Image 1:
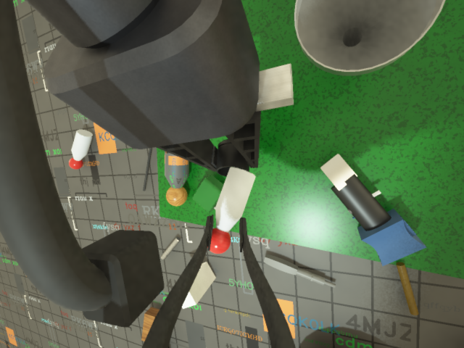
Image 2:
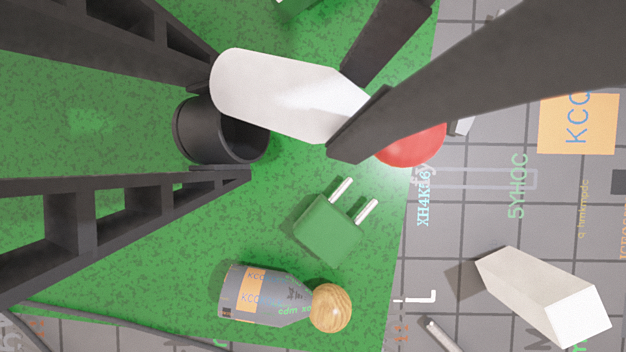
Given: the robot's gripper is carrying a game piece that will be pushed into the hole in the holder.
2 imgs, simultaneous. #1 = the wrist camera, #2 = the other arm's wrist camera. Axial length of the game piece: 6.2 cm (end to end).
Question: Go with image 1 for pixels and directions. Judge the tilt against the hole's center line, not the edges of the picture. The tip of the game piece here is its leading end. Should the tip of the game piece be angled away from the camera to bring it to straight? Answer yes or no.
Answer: yes
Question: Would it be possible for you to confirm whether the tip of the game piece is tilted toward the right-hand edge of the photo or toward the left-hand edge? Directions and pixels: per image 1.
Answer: It is tilted toward the right-hand edge.
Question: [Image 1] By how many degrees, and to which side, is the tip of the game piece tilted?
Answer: 18° to the right
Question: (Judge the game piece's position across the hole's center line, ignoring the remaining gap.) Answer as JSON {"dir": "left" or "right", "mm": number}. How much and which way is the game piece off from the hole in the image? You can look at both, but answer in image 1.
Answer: {"dir": "right", "mm": 8.0}
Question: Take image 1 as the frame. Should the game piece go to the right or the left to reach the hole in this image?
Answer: The left
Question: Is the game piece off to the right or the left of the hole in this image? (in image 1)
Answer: The right
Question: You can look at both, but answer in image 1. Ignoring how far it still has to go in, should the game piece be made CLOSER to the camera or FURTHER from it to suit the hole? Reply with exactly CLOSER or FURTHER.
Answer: FURTHER
